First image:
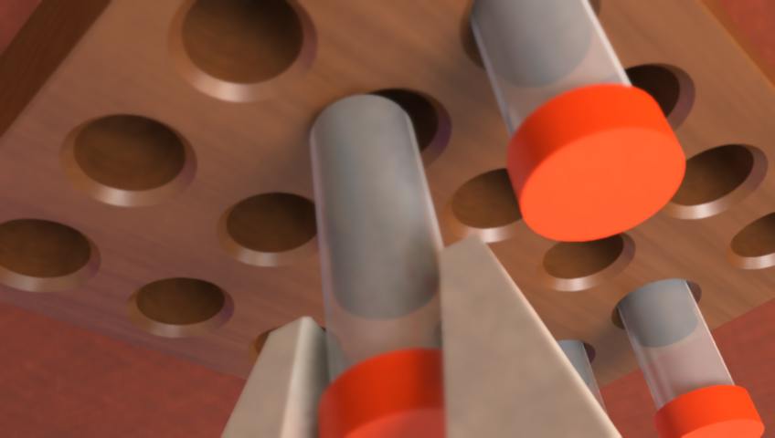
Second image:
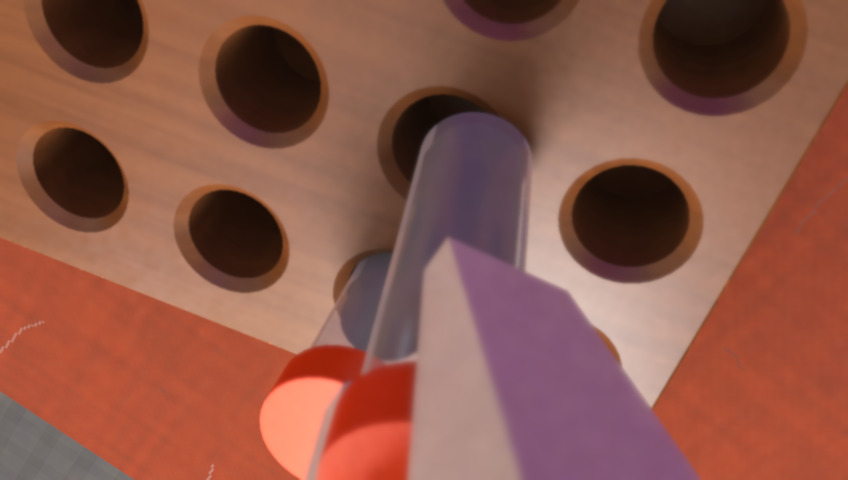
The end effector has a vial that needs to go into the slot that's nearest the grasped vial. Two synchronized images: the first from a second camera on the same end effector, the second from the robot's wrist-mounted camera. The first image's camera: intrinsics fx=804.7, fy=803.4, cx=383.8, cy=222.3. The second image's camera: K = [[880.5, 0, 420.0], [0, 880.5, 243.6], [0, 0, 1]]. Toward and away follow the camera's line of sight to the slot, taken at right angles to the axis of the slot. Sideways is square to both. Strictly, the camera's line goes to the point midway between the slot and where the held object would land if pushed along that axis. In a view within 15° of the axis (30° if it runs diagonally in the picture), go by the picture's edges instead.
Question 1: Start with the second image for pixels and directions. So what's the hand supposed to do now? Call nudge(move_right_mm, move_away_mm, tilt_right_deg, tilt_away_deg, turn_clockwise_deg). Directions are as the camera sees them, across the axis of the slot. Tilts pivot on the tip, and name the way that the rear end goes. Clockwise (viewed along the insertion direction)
nudge(-4.3, 2.0, -8, -5, 0)
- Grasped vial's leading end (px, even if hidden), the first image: [361, 135]
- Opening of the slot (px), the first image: [388, 137]
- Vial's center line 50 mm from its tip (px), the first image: [409, 414]
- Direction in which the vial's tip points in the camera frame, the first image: [-0.12, -0.65, 0.75]
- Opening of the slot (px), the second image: [444, 153]
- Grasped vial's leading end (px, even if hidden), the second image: [476, 158]
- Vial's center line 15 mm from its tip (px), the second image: [466, 221]
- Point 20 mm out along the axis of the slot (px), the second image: [409, 218]
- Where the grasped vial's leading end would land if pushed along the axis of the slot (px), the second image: [478, 155]
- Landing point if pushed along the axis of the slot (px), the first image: [360, 129]

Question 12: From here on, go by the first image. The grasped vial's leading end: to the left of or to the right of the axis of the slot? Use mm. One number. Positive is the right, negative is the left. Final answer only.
-4.0

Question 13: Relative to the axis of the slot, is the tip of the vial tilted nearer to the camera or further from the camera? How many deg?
Further, 9.0 degrees

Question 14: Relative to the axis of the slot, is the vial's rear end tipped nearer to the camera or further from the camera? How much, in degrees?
Nearer, 9.0 degrees
